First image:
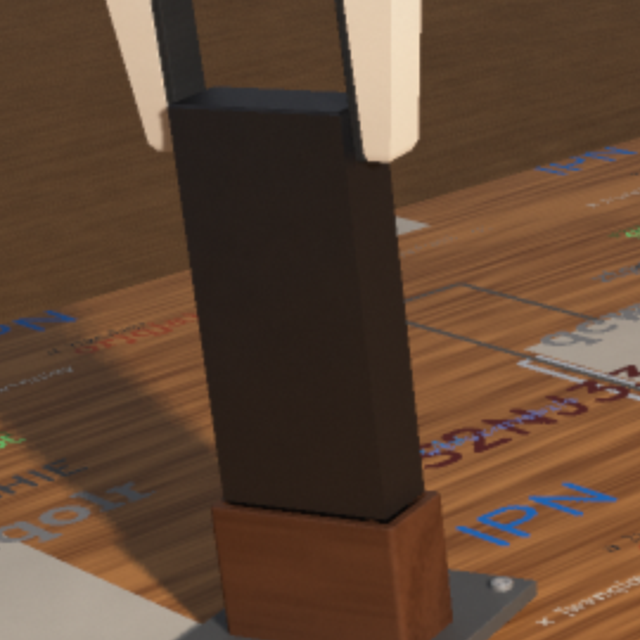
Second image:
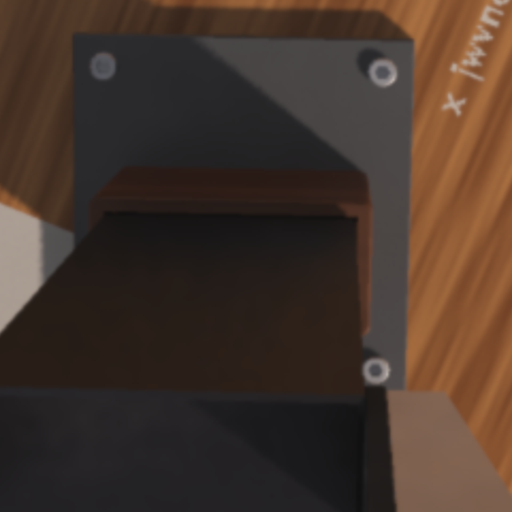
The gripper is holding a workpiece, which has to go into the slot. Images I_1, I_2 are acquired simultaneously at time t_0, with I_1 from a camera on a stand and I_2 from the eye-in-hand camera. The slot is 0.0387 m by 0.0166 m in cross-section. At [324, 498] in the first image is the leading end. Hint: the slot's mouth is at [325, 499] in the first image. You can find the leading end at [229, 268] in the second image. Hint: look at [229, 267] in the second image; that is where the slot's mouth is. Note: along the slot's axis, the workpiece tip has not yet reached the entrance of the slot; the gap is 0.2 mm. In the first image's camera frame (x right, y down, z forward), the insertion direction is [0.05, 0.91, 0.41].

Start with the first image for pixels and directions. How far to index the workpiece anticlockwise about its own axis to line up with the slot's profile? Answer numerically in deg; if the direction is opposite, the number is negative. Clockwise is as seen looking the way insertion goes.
0
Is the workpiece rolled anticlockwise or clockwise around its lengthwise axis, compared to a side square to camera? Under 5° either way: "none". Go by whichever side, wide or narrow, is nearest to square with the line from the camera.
Clockwise
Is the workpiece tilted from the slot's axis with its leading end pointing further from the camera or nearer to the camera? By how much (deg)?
0°
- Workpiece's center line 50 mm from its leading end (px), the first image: [294, 261]
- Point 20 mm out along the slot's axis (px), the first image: [313, 406]
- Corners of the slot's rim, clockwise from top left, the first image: [222, 504], [265, 475], [428, 493], [387, 524]
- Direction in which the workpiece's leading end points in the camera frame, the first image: [0.05, 0.91, 0.41]
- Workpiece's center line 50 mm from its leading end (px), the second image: [194, 369]
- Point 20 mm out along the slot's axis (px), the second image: [218, 301]
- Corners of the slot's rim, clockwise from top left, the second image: [102, 211], [357, 216], [355, 322], [103, 317]
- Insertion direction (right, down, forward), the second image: [0.01, -0.12, 0.99]
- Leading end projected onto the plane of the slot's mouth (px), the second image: [229, 267]
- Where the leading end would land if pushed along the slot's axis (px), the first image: [324, 499]
